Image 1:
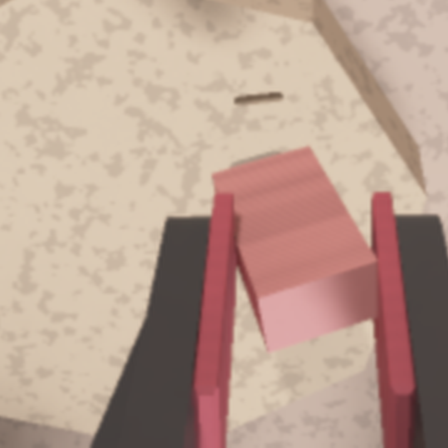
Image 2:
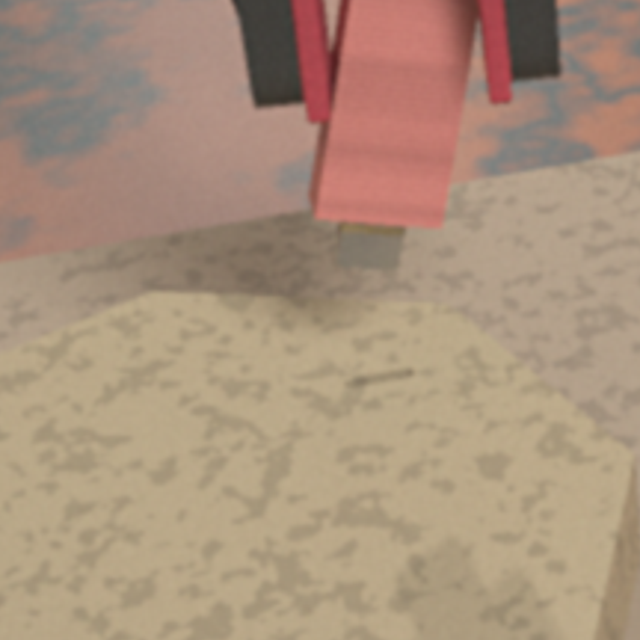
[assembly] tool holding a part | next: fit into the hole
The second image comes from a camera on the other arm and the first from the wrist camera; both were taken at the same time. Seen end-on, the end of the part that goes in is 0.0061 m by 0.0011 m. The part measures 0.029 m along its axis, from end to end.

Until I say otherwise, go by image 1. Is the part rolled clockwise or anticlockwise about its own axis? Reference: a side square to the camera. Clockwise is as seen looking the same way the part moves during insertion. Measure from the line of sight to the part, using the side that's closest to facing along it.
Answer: Clockwise
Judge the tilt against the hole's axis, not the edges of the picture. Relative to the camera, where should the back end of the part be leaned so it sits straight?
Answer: Away from the camera
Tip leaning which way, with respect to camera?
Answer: Away from the camera.
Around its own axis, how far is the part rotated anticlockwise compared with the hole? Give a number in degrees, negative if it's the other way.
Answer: 0
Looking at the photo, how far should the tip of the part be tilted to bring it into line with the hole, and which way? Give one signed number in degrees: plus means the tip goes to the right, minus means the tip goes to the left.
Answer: 14°
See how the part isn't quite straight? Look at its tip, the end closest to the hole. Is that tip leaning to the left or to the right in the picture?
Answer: Left
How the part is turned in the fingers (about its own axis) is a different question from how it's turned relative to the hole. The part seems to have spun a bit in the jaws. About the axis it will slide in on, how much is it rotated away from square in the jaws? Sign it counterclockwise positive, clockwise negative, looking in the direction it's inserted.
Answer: 9°
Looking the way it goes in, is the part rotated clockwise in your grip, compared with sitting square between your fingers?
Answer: No
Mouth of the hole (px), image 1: [258, 98]
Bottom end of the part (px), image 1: [254, 160]
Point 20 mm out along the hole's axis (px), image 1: [252, 207]
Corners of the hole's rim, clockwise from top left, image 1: [232, 96], [282, 91], [283, 101], [234, 106]
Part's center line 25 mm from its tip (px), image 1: [311, 281]
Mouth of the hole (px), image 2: [379, 378]
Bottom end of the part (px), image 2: [365, 267]
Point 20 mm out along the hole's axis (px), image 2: [356, 192]
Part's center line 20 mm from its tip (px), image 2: [400, 57]
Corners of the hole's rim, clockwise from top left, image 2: [343, 380], [411, 367], [414, 376], [345, 389]
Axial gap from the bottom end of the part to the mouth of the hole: 12.1 mm
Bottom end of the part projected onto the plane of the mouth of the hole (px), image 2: [378, 377]
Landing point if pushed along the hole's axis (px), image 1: [258, 98]
